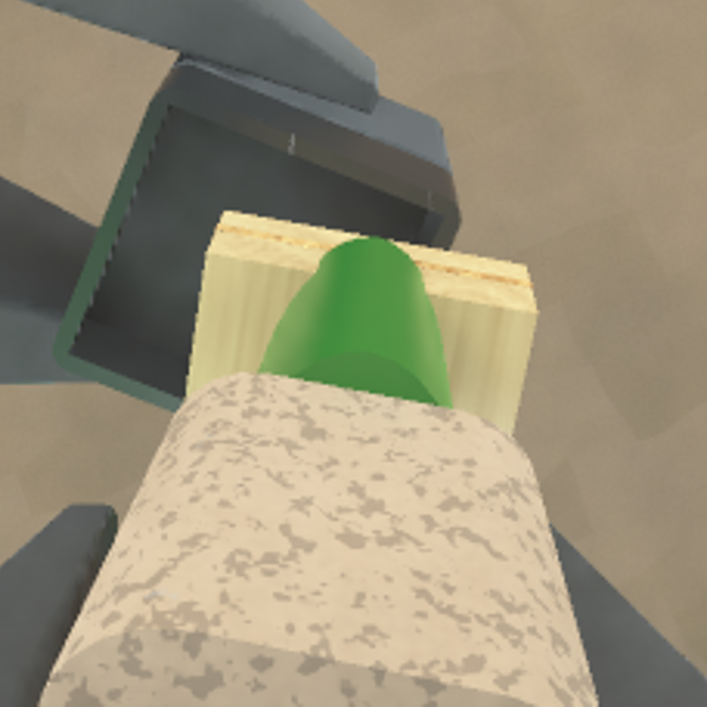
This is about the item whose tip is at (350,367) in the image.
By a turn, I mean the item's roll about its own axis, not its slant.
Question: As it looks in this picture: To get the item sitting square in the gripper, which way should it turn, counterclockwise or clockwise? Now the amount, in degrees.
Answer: 7 deg counterclockwise
